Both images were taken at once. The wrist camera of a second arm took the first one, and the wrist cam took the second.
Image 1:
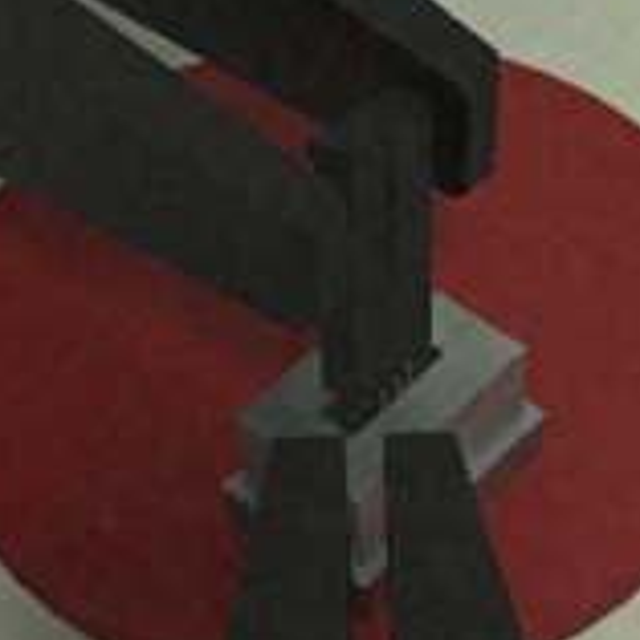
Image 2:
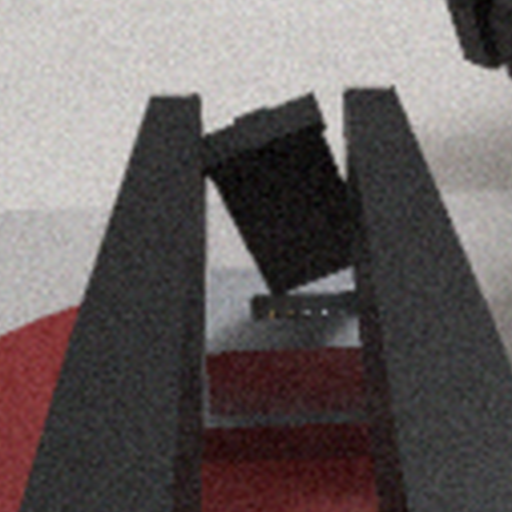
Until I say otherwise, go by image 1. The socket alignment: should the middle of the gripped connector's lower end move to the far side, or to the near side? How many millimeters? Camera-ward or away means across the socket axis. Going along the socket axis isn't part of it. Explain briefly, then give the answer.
Image 1: tip at [377, 366], socket at [381, 382]
Image 2: tip at [319, 266], socket at [307, 305]
Let g be the gap along the axis, d the offset away from image 1's camera, and s the offset to the right in image 1
s ≈ -0.4 mm
In image 1 it looks 1.9 mm out along the axis: 0.64 g + 0.77 d = 1.9
In image 2 it looks 5.4 mm out along the axis: 0.77 g - 0.46 d + 0.45 s = 5.4
Solving: g = 5.8 mm, d = -2.4 mm
=> 2.4 mm to the far side

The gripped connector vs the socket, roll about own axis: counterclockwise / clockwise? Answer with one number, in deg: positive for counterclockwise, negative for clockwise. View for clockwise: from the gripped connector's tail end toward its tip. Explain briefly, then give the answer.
Across its tip, its midline runs from [358, 360] to [396, 371]
Matched to the socket, that would run from [360, 358] to [394, 373]
So it's rolled about 10° counterclockwise
=> 10

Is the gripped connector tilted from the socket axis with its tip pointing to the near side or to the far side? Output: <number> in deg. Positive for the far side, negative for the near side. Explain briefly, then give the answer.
Tip at [377, 366]
20 mm back along its center line: [375, 198]
If it were straight, that would be at [370, 239]
The difference has a component of 48.8 px to the far side
At about 7.06 px/mm, that's 48.8 / 7.06 = 6.9 mm
Its tail end leans asin(6.9 / 20) = 20° that way, so its tip points to the near side
=> -20

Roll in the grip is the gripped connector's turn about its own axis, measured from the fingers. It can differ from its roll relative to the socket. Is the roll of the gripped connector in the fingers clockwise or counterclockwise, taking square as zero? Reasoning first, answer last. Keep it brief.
Across its tip, its midline runs from [358, 360] to [396, 371]
Square in the fingers, that would run from [361, 358] to [394, 373]
So it's rolled about 12° counterclockwise
=> counterclockwise

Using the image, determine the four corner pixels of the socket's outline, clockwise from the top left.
[315, 413], [409, 329], [446, 353], [353, 438]

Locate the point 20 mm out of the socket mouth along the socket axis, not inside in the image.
[374, 261]

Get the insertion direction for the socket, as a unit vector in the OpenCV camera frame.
[0.04, 0.53, 0.85]

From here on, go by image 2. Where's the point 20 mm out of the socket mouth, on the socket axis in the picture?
[304, 190]

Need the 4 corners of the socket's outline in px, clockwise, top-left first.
[250, 294], [362, 290], [365, 315], [251, 320]

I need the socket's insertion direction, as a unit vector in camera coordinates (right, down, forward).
[0.03, 0.80, 0.60]

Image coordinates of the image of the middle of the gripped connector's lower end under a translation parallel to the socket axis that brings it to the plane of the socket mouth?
[320, 298]

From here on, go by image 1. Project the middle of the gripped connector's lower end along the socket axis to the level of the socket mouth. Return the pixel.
[379, 399]
